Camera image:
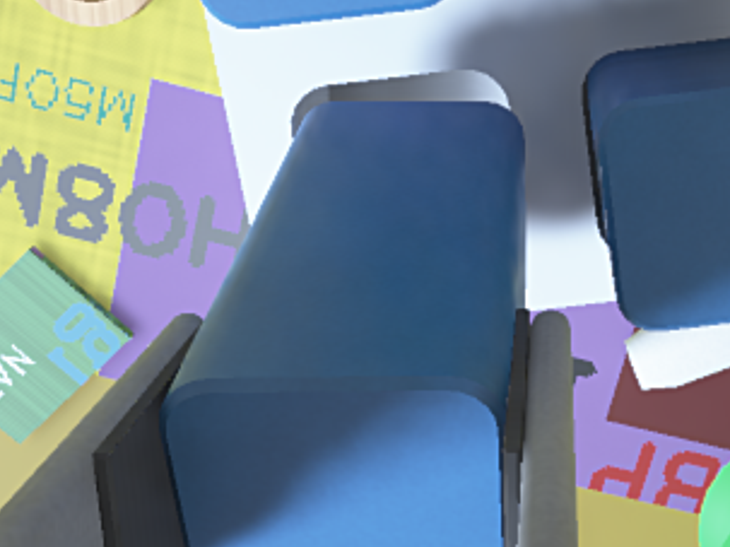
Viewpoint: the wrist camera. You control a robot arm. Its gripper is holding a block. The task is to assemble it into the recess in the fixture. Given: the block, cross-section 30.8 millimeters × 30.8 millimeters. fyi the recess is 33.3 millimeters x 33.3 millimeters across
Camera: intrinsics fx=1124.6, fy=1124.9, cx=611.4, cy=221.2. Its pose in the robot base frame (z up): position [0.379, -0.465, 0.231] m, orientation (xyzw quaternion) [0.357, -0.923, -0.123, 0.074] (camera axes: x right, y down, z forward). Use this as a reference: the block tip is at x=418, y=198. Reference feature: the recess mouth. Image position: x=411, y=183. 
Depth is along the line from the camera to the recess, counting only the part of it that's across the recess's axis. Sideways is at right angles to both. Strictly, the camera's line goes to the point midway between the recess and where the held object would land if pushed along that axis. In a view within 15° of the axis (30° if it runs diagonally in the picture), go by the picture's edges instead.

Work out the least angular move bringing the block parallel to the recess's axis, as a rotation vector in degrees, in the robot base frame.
[9, 8, 0]

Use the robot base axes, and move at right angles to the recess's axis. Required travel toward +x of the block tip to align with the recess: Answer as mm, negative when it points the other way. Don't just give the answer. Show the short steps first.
Move to the right ≈ -1.9 mm, along [-0.96, -0.27, 0.00]
Move away from the viewer ≈ 2.2 mm, along [-0.27, 0.96, 0.00]
x: -1.9 × -0.96 + 2.2 × -0.27 = 1.2 mm
Final answer: +1.2

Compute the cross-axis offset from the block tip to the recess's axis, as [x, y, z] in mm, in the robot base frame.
[1.2, 2.6, 0.0]

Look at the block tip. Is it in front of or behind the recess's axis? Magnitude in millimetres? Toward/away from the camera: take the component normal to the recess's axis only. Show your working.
Leading end at x=418, y=198, recess at x=411, y=183
Gap along the axis ≈ 13.2 mm
Pushed straight in, it lands at x=428, y=176
Its miss has a component of 13.9 px toward the viewer
Scale that way ≈ 6.24 px/mm
Offset = 13.9 / 6.24 = 2.2 mm
Final answer: In front, 2.2 mm

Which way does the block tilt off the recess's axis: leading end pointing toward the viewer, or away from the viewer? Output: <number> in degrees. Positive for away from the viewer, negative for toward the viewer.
-11

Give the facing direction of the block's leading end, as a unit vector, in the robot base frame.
[0.14, -0.15, -0.98]

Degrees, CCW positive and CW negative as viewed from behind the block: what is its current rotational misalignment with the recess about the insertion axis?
-7°

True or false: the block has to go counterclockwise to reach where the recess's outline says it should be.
True.

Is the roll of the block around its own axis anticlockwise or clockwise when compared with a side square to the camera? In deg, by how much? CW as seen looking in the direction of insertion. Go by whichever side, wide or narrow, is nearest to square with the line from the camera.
Anticlockwise, 15°

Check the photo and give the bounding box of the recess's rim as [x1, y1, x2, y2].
[282, 64, 532, 297]

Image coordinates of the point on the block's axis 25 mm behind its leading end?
x=396, y=291

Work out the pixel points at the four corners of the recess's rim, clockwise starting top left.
x=282, y=90, x=503, y=64, x=532, y=272, x=323, y=297

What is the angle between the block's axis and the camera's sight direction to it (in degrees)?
28°

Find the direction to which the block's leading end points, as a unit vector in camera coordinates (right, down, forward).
[-0.05, -0.47, 0.88]

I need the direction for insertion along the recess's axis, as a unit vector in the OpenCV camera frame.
[-0.05, -0.28, 0.96]

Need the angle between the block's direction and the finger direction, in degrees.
12°
